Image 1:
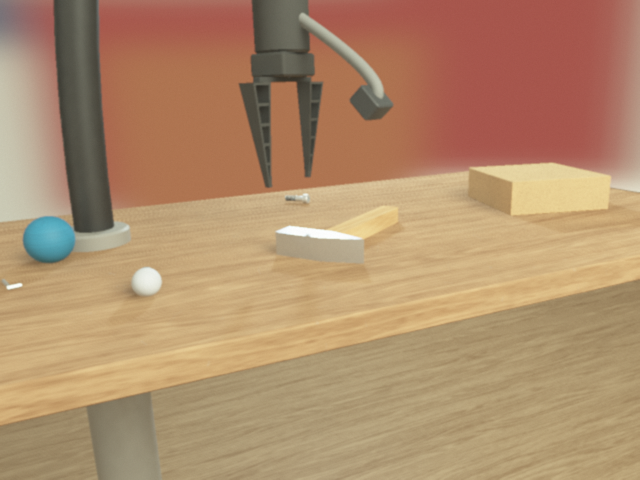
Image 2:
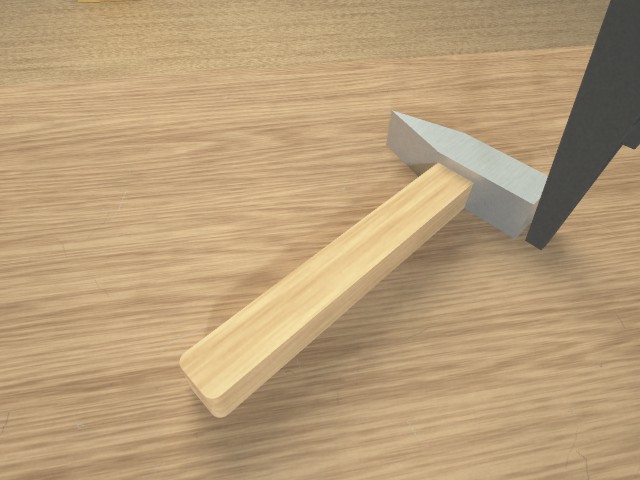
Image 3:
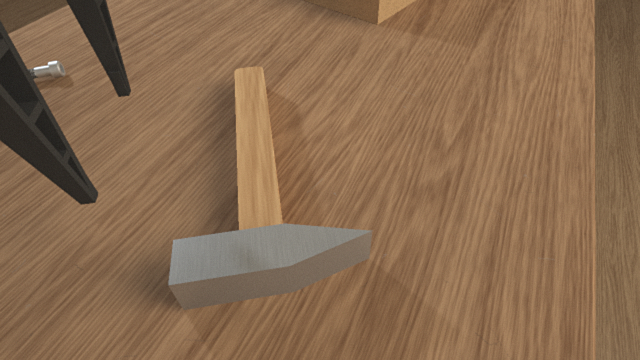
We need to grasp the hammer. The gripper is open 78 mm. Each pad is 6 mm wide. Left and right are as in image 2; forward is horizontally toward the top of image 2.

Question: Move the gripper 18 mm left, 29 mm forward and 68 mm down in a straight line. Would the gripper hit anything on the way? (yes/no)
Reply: yes
